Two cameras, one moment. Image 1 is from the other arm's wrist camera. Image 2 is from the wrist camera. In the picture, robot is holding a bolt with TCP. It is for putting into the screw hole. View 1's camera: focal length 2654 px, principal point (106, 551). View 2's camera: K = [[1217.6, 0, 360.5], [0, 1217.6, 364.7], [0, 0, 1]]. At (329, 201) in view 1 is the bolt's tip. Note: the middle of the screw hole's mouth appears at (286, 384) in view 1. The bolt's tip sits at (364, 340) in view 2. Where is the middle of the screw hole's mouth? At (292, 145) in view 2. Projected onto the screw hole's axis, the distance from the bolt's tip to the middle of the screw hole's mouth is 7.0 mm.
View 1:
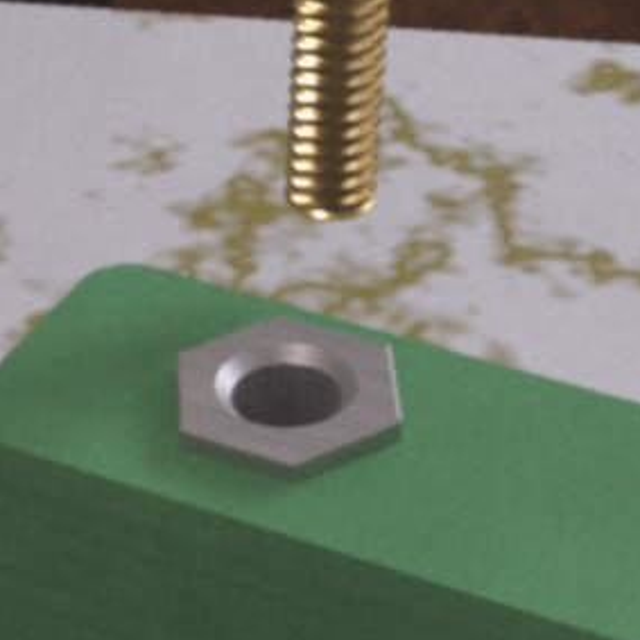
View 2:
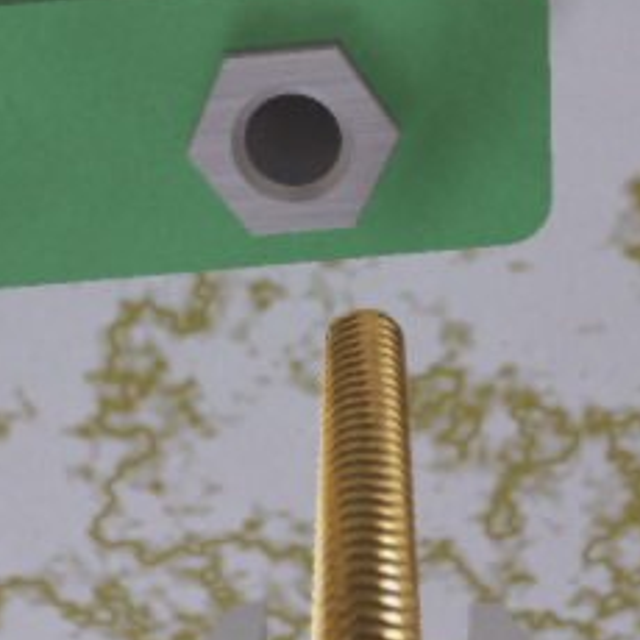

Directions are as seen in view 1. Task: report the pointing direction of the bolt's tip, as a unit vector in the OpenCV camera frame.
[-0.01, 0.81, 0.58]
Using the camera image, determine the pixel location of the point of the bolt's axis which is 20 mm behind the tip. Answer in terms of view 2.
(365, 443)
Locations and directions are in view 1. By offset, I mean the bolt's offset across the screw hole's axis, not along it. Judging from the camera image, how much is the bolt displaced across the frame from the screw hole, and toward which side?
4.3 mm toward the right
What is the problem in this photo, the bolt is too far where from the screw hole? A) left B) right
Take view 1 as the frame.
B
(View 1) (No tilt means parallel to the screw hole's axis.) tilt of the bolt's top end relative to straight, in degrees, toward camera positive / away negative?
-4.1°
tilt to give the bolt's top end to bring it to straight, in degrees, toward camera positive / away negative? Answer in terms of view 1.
+4.1°
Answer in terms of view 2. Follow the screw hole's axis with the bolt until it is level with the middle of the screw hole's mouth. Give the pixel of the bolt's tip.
(364, 313)
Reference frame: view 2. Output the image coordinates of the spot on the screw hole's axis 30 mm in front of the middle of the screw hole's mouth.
(277, 253)
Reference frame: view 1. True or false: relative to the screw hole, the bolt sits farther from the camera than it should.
True
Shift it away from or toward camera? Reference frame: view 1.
Toward
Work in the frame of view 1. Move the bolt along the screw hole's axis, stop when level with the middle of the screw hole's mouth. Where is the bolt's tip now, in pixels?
(328, 256)
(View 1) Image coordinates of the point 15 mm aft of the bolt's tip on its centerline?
(337, 72)
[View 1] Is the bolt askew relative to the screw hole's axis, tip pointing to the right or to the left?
left
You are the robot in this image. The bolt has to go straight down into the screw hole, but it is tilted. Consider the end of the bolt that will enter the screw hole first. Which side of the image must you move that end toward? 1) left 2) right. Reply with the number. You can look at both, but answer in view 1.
2
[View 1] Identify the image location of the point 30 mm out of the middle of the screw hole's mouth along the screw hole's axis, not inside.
(287, 127)
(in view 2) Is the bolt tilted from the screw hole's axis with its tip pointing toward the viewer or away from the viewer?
toward
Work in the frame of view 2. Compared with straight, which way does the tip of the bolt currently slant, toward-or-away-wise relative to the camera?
Toward the camera
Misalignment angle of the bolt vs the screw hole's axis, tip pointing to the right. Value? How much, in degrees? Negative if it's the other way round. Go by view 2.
-0.4
